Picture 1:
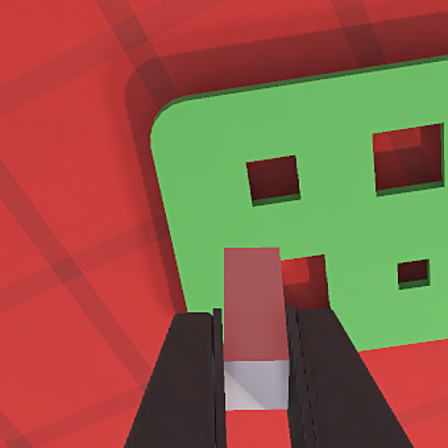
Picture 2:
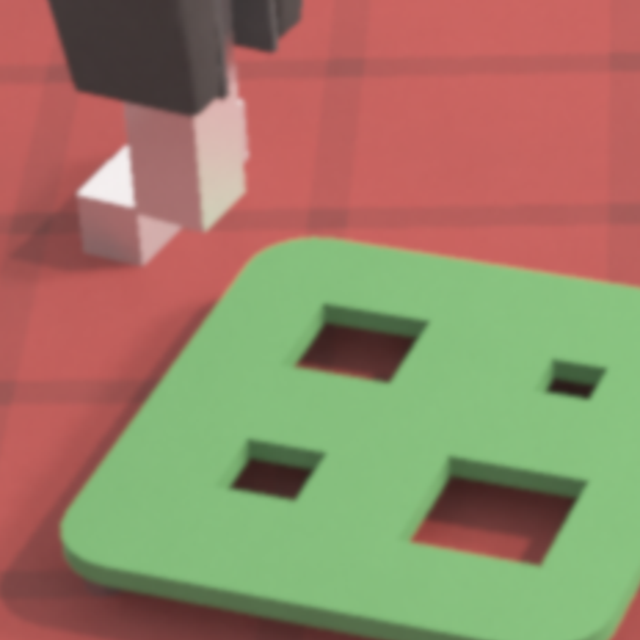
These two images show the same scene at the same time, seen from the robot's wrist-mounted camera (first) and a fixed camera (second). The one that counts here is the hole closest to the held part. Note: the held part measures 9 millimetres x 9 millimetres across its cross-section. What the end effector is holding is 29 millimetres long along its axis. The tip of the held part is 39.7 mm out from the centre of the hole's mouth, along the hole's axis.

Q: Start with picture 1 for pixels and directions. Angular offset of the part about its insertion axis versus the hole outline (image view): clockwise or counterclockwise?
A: clockwise

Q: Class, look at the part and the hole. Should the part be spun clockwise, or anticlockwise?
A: anticlockwise
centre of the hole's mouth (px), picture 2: (271,469)

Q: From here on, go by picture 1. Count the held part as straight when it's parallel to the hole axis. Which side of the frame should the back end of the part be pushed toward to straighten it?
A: Right

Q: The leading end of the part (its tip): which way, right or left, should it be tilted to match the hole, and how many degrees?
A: Left, 2°
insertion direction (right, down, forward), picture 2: [0.06, 0.80, 0.60]
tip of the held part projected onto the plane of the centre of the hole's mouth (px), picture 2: (216,491)
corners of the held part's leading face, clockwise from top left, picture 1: (224,247), (279,247), (278,292), (225,293)
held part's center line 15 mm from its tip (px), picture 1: (254,325)
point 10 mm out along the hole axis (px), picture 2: (265,399)

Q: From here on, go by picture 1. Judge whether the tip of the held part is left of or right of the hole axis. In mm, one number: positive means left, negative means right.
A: 6.0

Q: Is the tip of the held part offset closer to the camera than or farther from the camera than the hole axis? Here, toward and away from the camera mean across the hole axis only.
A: closer
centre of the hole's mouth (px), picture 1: (273,181)
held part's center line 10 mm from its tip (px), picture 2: (183,126)
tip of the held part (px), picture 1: (251,270)
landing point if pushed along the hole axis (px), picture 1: (241,165)
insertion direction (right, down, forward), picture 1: [-0.05, -0.58, 0.82]
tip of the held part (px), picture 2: (189,202)
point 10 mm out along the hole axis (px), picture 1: (277,204)

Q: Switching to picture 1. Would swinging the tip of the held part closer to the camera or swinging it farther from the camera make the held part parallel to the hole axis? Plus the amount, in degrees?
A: 1 degree farther
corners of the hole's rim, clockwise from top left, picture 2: (247,438), (327,452), (295,501), (214,486)

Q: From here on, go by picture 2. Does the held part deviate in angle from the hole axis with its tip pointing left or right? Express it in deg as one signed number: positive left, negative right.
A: 0

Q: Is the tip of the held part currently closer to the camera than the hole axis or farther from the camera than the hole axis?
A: closer

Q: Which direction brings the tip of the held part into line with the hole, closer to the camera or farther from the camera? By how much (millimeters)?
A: 3.4 mm farther

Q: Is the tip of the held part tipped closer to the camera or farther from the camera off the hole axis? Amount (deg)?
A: 2 degrees farther

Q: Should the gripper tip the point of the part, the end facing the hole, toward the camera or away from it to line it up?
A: Toward the camera
